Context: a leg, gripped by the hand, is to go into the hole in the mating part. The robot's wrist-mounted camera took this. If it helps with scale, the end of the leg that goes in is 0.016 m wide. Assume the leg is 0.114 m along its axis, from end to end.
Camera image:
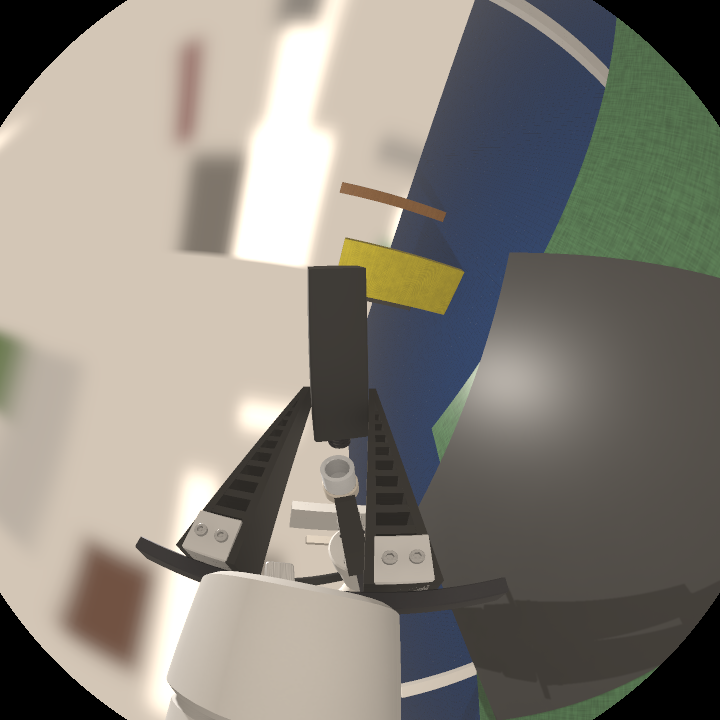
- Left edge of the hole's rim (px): (325, 469)
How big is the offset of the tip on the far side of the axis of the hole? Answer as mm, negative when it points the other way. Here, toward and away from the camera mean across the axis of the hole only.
12.4
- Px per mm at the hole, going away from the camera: 1.1
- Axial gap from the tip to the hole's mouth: 12.6 mm
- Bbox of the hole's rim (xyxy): [324, 458, 349, 477]
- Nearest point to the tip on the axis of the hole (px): (334, 456)
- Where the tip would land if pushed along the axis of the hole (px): (341, 453)
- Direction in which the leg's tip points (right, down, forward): [-0.01, 0.92, 0.39]
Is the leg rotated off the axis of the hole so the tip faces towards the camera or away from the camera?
Towards
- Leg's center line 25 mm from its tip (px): (338, 412)
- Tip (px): (339, 441)
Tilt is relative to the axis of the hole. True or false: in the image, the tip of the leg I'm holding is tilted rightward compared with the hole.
False
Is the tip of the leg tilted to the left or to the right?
The tip is tilted to the left.
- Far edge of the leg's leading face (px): (338, 435)
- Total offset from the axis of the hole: 13.3 mm
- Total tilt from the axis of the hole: 7°
